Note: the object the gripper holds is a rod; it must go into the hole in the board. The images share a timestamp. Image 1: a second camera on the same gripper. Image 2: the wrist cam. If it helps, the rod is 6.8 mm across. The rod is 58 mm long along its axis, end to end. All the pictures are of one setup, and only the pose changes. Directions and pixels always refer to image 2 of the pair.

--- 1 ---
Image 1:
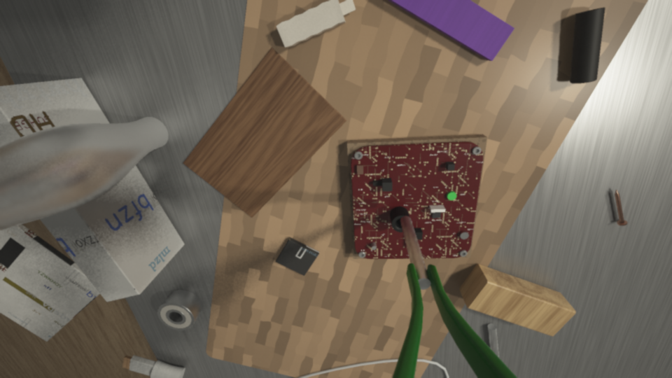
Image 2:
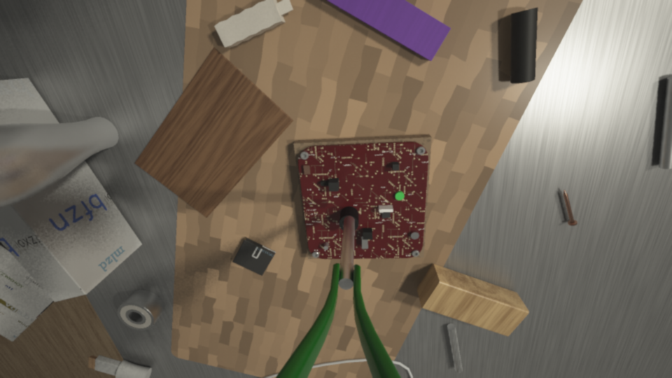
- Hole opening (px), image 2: (348,224)
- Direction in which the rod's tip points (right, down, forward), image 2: [0.07, -0.41, 0.91]
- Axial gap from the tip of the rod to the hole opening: 11 mm

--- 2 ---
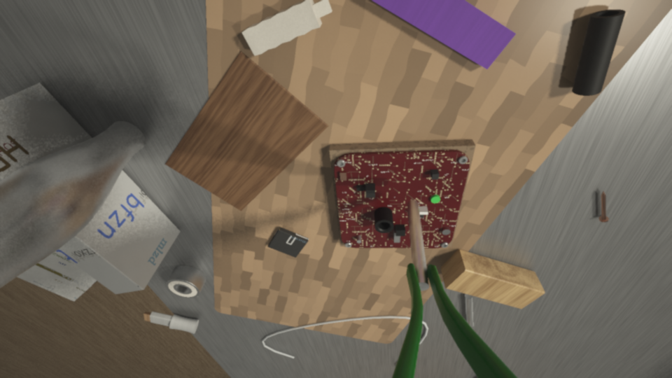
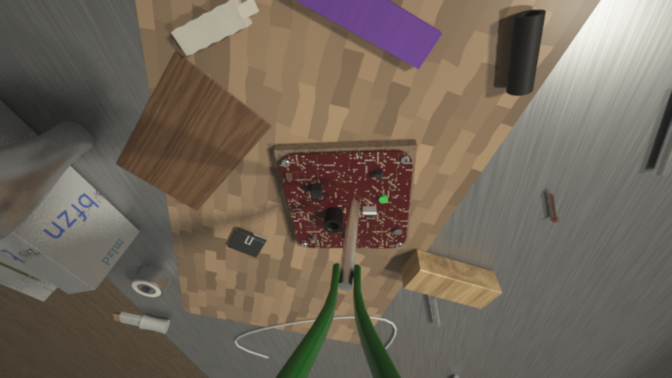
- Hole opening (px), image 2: (332,226)
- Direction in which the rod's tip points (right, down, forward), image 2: [0.12, -0.63, 0.76]
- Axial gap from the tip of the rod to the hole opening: 8 mm
